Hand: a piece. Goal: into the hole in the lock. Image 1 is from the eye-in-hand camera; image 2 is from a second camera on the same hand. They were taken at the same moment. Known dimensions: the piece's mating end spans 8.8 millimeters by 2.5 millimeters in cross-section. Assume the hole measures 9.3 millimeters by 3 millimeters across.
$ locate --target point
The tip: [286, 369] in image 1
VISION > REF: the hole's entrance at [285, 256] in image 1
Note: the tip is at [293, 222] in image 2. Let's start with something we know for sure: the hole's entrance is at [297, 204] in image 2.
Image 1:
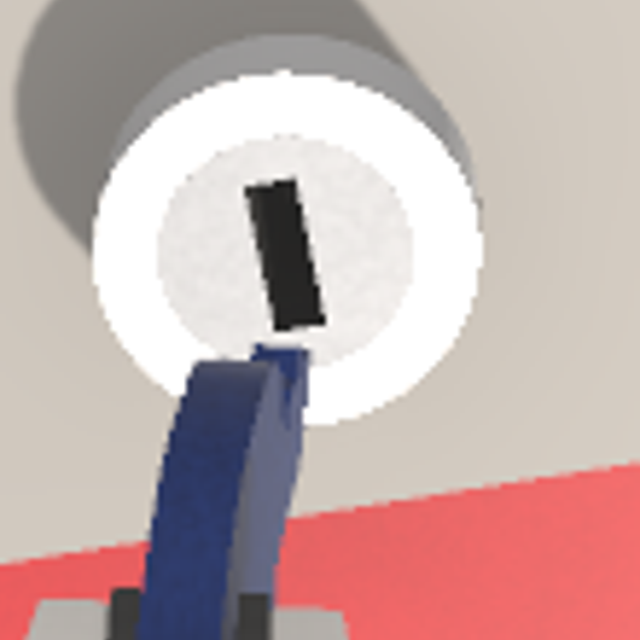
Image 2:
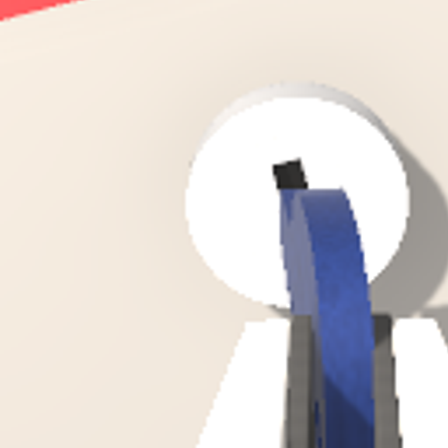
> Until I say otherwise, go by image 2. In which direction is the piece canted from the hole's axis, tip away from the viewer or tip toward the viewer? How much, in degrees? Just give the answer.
1 deg toward

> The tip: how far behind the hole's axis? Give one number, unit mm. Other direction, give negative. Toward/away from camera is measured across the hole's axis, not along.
-1.9

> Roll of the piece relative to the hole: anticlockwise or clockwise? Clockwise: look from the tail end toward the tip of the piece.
clockwise

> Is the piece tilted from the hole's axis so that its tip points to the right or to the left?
left

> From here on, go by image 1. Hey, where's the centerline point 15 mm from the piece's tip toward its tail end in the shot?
[253, 495]

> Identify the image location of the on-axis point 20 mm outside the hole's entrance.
[272, 418]

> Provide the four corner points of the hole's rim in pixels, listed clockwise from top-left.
[243, 186], [295, 177], [326, 324], [275, 332]

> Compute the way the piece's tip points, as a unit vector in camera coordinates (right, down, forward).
[0.20, -0.51, 0.83]

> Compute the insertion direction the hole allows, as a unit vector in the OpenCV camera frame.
[0.12, -0.54, 0.83]

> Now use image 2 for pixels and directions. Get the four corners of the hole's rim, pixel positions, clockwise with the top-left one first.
[270, 165], [300, 157], [324, 243], [295, 250]

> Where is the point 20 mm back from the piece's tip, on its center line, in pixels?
[314, 310]

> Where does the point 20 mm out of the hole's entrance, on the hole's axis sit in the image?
[300, 280]

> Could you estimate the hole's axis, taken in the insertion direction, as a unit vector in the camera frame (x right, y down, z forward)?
[-0.04, -0.29, 0.96]

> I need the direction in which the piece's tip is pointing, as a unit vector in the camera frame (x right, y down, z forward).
[-0.12, -0.30, 0.95]

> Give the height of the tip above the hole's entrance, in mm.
10.5

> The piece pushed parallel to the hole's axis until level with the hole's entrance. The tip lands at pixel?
[292, 186]

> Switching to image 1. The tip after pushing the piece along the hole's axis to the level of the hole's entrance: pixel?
[292, 287]
